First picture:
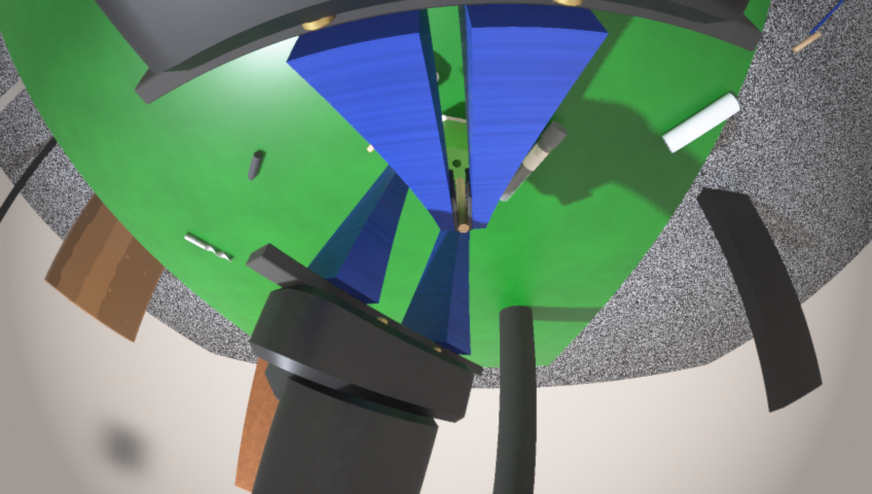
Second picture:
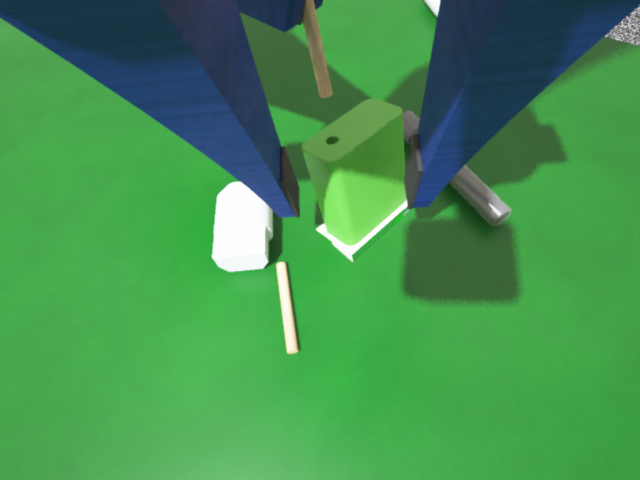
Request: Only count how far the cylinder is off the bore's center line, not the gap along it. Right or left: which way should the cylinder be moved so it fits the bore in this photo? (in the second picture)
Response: left
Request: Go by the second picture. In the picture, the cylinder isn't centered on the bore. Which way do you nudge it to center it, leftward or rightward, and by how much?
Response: Leftward, 1.3 mm
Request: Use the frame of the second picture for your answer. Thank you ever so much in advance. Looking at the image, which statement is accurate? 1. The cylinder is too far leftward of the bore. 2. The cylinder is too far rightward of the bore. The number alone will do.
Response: 2
